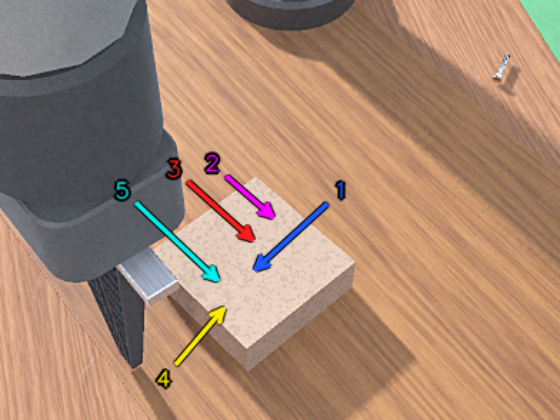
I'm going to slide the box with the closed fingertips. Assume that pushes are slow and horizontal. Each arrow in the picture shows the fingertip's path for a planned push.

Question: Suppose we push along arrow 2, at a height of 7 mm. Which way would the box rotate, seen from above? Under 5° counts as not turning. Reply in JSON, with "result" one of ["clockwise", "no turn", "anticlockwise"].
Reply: {"result": "clockwise"}
